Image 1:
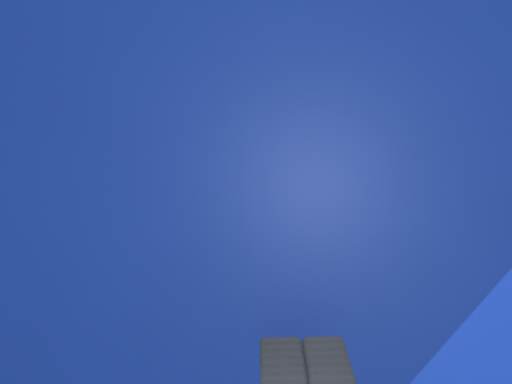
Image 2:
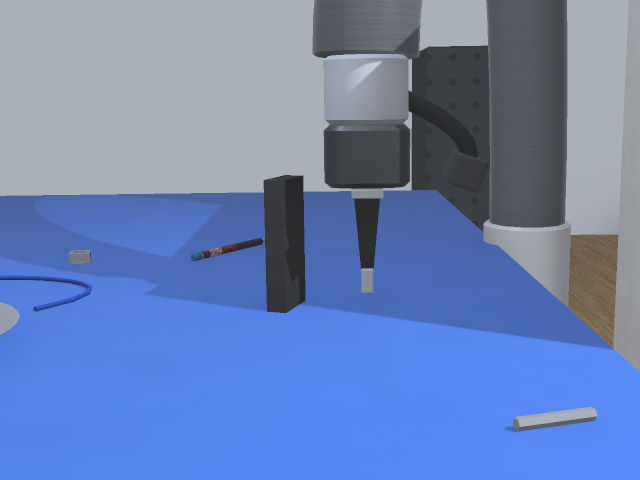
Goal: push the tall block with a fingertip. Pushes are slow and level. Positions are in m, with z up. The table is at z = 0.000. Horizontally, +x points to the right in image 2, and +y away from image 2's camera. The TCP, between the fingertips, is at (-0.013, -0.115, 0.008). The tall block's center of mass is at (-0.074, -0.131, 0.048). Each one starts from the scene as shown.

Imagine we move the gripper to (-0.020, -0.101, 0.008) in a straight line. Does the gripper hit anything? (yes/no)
no

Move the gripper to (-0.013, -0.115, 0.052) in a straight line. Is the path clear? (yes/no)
yes
